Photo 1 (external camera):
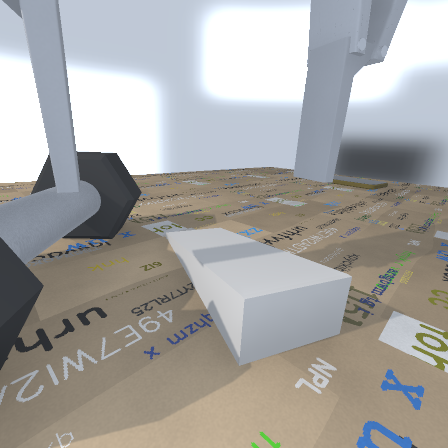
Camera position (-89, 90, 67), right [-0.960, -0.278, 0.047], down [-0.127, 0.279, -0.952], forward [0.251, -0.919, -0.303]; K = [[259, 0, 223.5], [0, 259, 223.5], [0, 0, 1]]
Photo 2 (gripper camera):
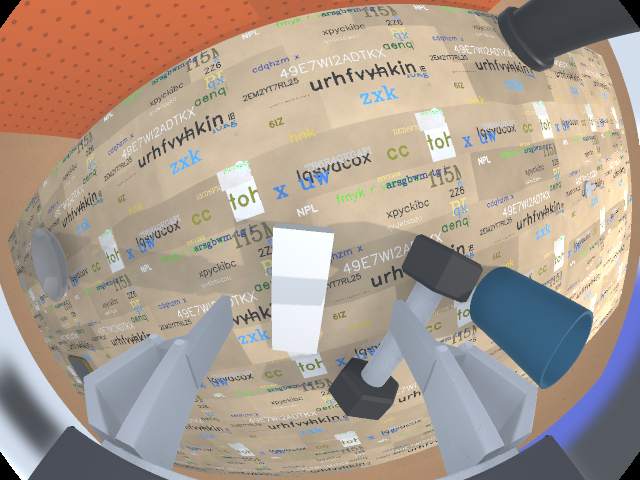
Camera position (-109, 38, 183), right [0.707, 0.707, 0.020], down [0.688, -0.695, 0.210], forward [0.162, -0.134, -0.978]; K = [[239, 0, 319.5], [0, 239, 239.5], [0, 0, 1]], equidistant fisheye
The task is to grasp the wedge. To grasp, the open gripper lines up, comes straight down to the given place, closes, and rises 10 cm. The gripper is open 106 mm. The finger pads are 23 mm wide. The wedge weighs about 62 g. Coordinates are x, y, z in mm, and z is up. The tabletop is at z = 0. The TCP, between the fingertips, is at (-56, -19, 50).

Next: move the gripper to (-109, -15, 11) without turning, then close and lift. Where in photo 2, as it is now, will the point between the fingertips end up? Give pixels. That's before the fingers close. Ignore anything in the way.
(266, 240)

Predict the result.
It's held firmly, and lifts cleanly.

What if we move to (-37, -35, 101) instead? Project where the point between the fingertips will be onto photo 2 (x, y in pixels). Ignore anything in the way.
(315, 403)

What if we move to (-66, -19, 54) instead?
(299, 309)

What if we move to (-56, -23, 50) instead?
(307, 319)

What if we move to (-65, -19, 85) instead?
(297, 340)
